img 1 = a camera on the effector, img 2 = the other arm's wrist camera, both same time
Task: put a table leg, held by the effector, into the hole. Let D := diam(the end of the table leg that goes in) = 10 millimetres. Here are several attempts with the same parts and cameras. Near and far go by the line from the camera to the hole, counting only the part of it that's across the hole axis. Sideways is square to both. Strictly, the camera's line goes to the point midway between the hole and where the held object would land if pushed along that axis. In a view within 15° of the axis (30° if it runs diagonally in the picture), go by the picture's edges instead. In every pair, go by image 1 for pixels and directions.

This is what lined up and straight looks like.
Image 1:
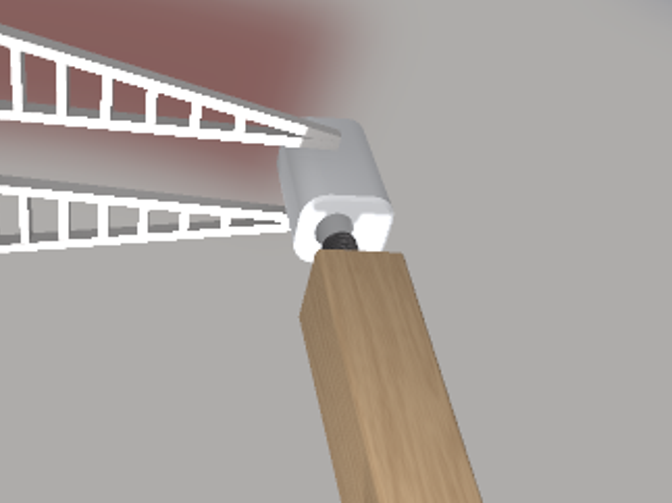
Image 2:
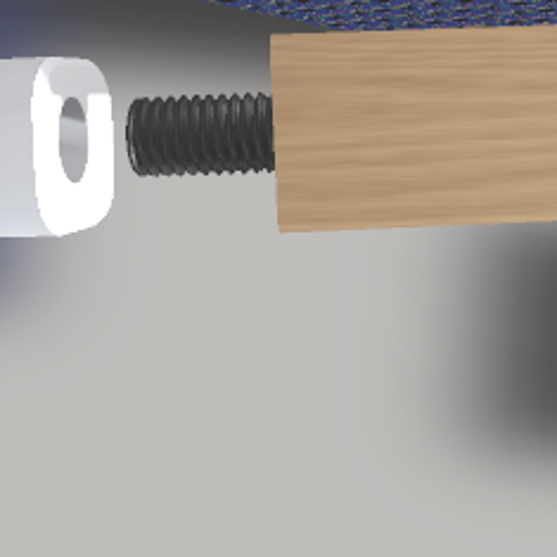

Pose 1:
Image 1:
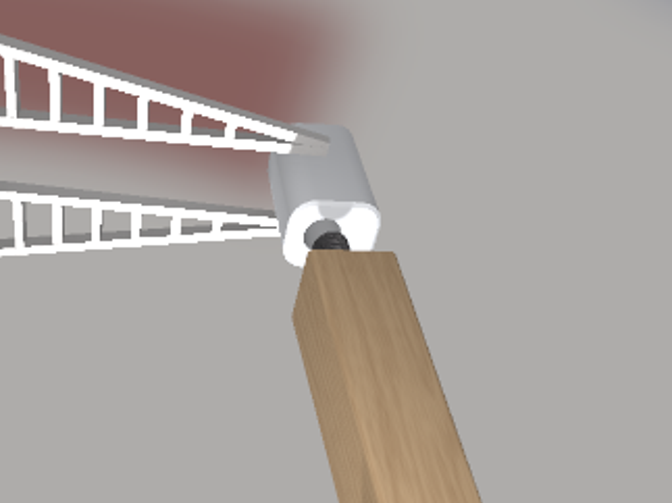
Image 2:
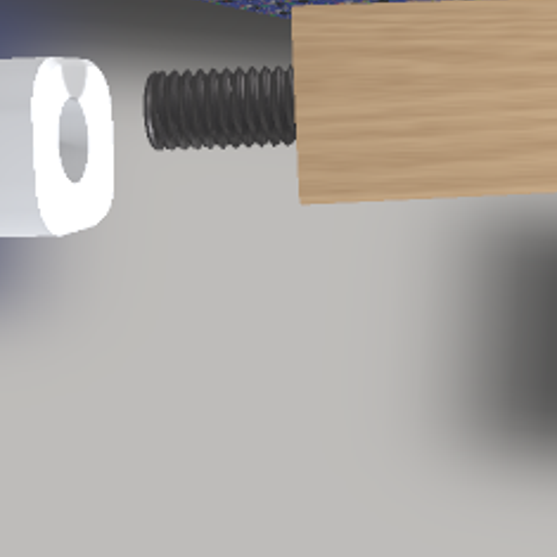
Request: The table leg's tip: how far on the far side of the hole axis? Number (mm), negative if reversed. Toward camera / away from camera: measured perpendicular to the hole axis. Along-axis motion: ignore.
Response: -2.9
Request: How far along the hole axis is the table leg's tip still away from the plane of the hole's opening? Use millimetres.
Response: 10.4 mm

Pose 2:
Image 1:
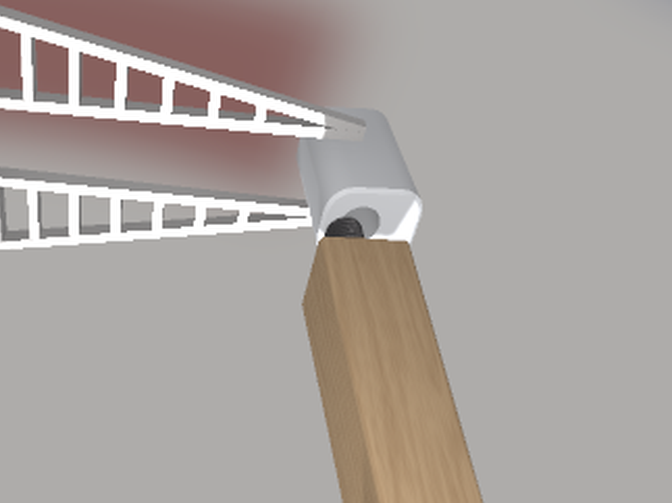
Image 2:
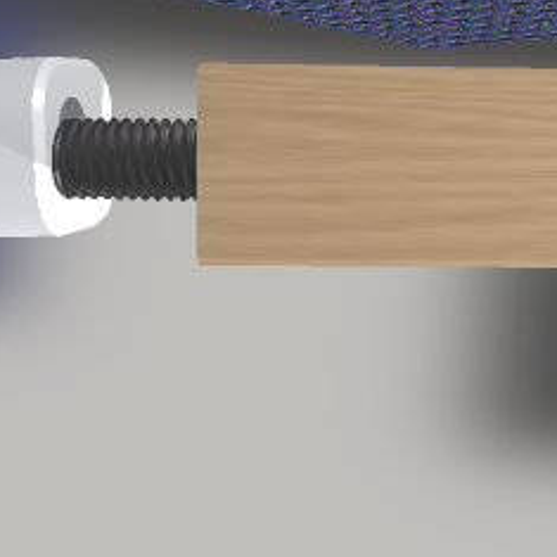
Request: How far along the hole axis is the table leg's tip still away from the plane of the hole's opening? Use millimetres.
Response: 0.4 mm

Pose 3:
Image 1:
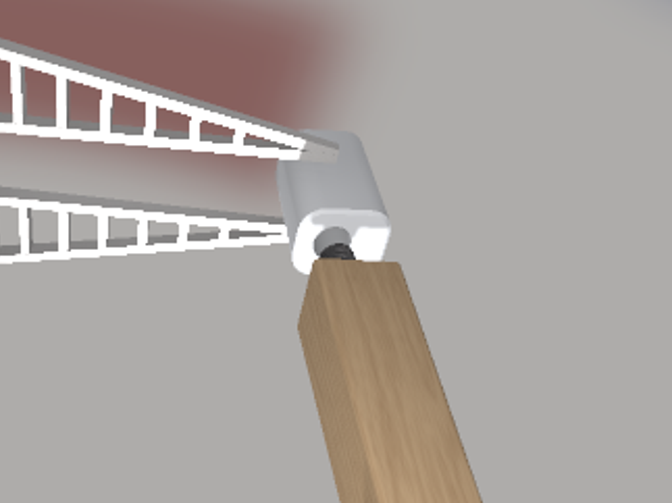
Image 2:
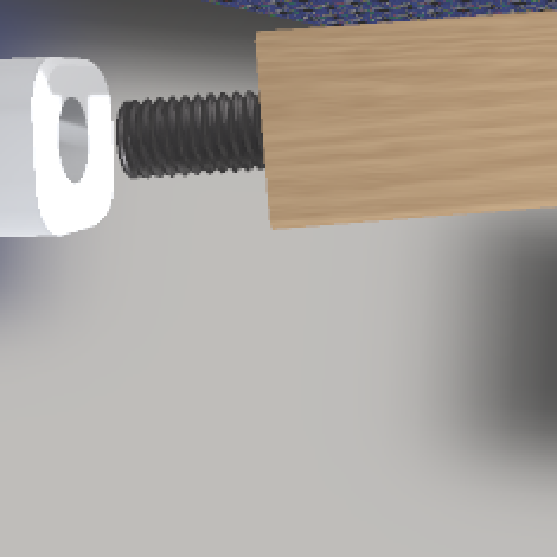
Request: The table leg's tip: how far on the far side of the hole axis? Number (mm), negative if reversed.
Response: +0.3
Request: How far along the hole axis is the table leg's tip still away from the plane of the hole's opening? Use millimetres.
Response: 6.9 mm

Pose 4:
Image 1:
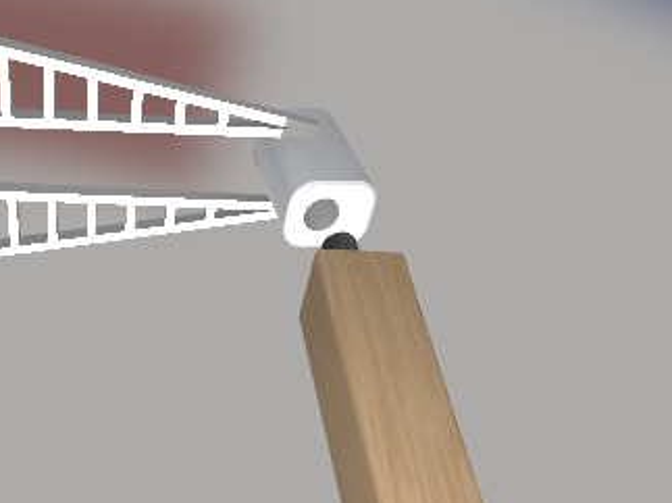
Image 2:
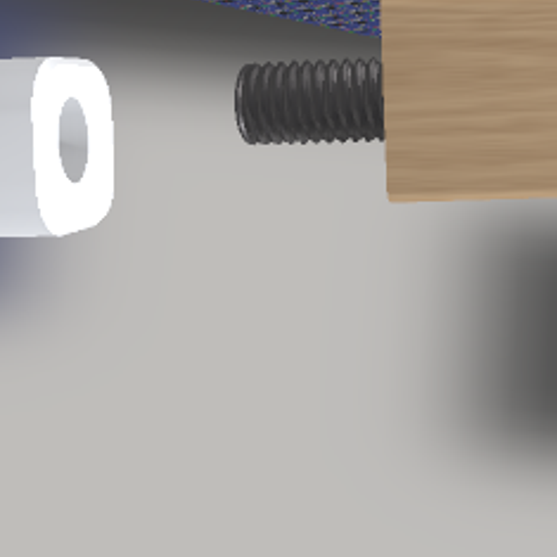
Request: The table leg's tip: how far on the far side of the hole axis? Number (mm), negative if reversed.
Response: -3.9
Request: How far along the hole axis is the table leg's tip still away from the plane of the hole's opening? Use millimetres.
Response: 22.4 mm

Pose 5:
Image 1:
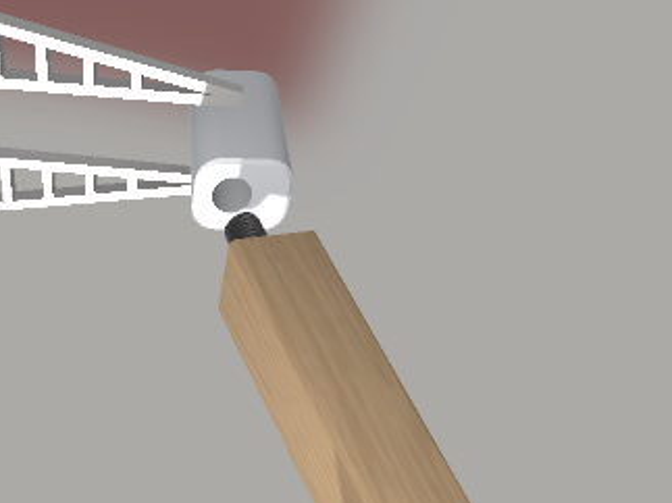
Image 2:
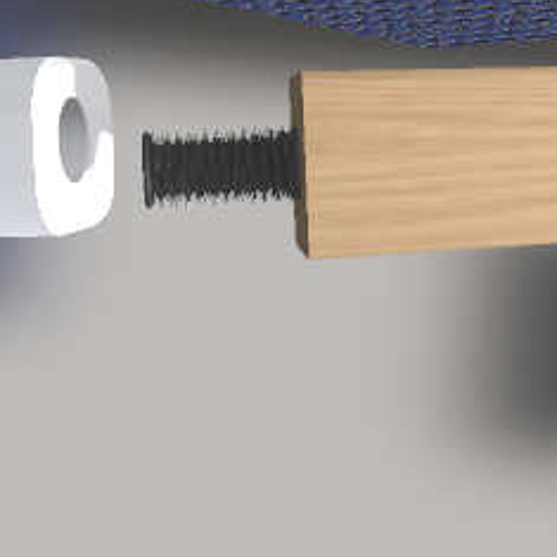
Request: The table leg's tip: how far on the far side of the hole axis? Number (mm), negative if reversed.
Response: +4.6
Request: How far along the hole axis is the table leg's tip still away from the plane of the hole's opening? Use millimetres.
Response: 8.0 mm
